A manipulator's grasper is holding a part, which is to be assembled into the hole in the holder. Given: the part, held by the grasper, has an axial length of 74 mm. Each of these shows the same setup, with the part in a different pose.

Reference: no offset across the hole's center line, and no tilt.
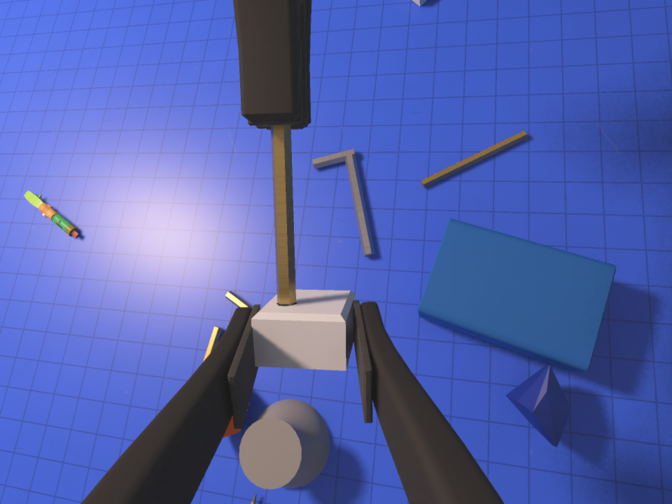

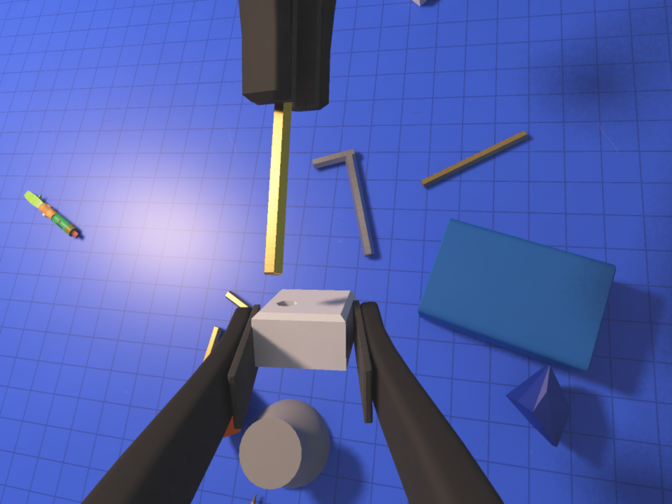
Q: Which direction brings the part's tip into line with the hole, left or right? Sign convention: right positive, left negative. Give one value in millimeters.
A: 4
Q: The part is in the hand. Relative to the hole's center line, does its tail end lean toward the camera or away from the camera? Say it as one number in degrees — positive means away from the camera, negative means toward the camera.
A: 18
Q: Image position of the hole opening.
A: [286, 303]
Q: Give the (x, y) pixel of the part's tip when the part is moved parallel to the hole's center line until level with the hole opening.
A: [274, 310]
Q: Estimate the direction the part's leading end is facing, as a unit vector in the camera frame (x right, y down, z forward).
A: [-0.04, 0.99, -0.16]

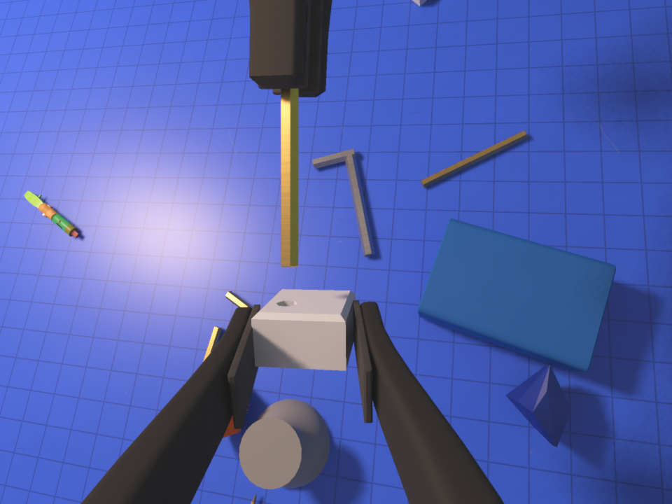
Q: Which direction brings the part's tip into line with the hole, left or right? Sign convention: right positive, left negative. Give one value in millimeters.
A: -1
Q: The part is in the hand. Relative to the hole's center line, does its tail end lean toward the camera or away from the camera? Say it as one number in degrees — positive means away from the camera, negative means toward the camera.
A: 7
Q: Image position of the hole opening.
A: [286, 303]
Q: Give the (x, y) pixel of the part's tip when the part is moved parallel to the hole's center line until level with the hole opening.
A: [290, 303]
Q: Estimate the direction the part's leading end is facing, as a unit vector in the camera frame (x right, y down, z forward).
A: [0.00, 1.00, 0.04]

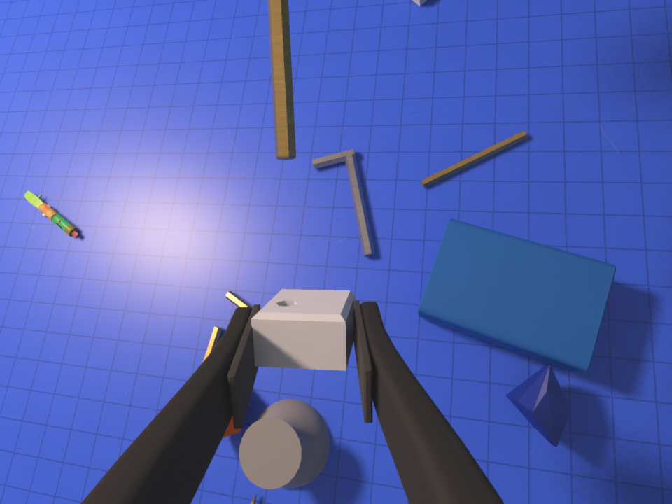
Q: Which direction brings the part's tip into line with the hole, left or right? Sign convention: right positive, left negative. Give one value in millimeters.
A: -1
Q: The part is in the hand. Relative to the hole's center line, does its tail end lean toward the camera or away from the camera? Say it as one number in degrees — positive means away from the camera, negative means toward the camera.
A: 5
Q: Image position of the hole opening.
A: [286, 303]
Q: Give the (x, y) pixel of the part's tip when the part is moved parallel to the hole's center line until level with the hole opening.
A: [290, 306]
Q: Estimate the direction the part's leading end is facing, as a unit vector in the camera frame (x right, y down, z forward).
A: [0.04, 1.00, 0.08]

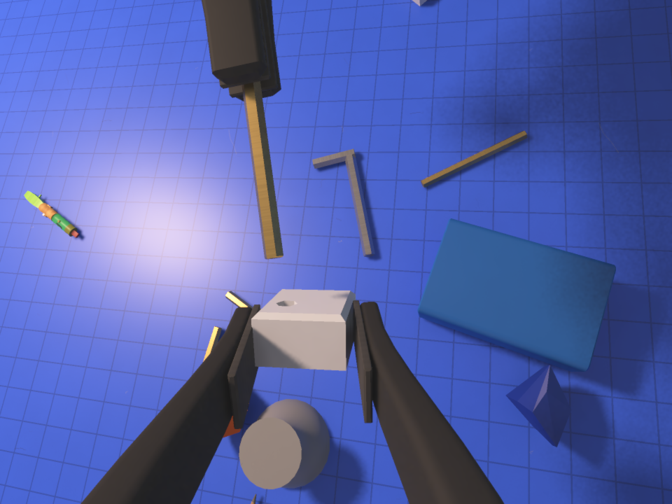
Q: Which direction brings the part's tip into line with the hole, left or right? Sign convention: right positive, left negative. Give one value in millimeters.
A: 3
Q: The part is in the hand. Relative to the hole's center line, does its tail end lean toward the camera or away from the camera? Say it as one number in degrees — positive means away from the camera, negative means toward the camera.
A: 13
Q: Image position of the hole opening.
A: [286, 303]
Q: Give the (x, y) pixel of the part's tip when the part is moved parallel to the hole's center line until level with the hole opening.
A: [275, 304]
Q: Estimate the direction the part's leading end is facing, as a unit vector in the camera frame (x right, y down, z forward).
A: [0.14, 0.99, -0.04]
